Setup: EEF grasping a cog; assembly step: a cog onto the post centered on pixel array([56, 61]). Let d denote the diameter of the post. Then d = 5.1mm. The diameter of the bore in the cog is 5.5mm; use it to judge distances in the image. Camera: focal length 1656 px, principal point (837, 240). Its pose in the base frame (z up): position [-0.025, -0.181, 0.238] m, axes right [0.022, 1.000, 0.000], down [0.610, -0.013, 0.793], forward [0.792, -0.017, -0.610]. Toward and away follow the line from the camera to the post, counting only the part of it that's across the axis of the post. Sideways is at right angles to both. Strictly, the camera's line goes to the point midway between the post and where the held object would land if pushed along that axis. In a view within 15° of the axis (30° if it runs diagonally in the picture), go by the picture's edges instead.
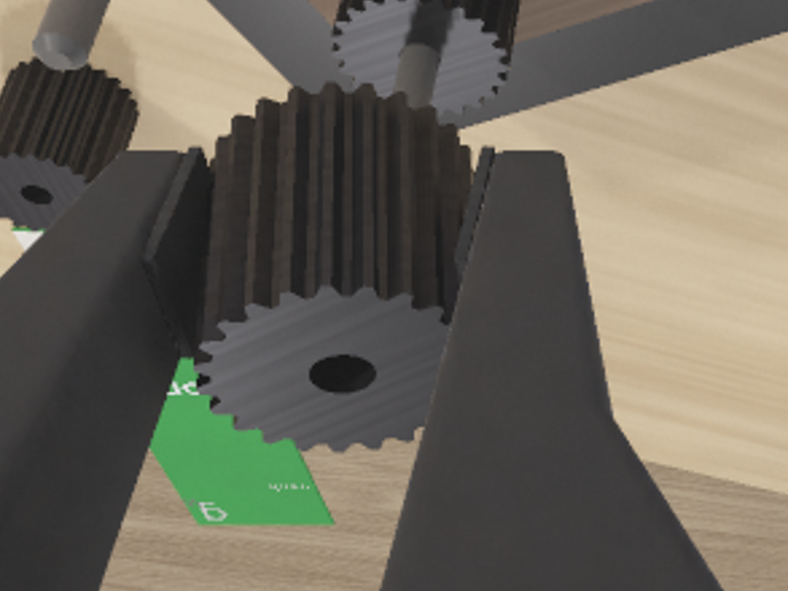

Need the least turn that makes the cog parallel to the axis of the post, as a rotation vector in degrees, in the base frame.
[10, 2, 0]

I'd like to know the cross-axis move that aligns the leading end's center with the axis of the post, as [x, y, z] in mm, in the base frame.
[-3.1, -29.6, 0.0]

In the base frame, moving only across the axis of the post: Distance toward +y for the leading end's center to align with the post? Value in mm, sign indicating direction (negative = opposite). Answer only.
-29.6

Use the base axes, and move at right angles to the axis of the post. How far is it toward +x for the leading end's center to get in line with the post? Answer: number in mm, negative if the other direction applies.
-3.1

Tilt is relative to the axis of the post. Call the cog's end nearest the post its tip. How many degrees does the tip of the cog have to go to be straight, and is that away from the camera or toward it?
6.8°, toward the camera

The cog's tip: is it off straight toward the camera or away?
Away, by 6.8°.

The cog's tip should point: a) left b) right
b

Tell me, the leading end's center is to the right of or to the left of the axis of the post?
right

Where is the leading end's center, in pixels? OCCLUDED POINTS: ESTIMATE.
(345, 172)

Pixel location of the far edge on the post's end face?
(54, 69)

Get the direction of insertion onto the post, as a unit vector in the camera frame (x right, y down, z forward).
[0.00, -0.79, 0.61]

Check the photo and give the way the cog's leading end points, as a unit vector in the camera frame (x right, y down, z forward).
[-0.18, -0.76, 0.63]

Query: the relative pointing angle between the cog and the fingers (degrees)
12.4

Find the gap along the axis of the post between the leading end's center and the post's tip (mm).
12.1

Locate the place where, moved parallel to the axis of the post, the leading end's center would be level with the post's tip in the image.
(367, 78)
